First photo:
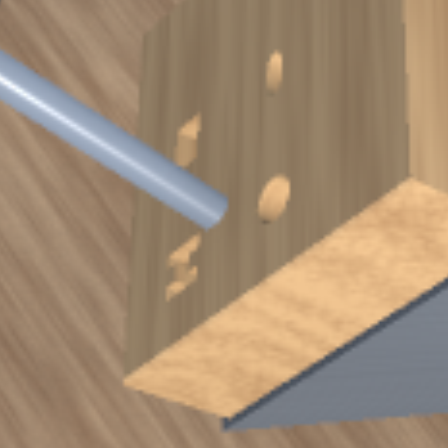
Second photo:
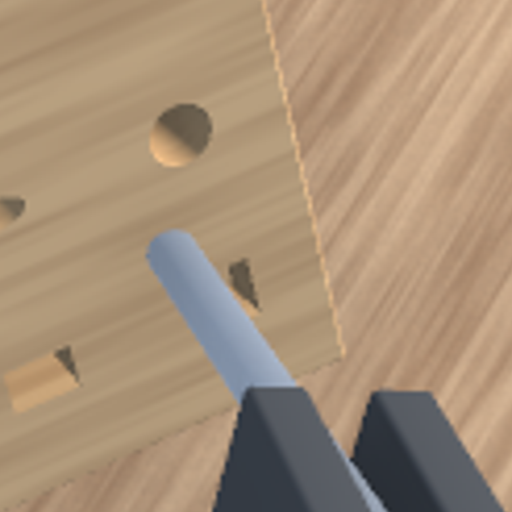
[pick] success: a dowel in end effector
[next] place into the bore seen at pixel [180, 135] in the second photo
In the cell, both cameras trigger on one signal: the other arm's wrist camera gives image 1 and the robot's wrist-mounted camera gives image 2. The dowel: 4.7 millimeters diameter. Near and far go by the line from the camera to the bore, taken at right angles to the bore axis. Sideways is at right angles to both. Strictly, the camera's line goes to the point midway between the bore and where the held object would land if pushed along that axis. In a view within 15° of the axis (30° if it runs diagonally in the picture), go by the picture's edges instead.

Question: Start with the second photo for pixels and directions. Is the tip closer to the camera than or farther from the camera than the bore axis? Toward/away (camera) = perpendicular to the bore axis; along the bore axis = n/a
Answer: farther
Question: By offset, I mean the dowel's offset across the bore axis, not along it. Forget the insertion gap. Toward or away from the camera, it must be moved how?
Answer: Toward the camera
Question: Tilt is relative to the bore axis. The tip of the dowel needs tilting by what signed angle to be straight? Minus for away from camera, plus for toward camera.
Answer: +8°
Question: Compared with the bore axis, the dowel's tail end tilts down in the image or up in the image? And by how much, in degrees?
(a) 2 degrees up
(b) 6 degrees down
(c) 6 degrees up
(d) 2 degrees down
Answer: b
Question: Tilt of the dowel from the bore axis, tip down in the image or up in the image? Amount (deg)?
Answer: up, 6 degrees
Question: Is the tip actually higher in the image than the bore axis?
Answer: no
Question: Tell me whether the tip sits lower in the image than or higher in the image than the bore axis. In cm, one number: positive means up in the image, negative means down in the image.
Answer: -0.9
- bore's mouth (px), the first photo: (273, 199)
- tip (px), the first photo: (215, 212)
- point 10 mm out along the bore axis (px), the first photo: (199, 168)
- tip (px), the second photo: (171, 252)
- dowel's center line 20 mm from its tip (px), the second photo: (245, 362)
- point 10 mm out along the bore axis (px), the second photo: (236, 182)
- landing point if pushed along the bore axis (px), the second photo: (168, 249)
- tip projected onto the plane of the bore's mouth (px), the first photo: (219, 214)
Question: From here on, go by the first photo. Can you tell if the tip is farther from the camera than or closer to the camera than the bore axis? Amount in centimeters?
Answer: farther, 1.1 cm
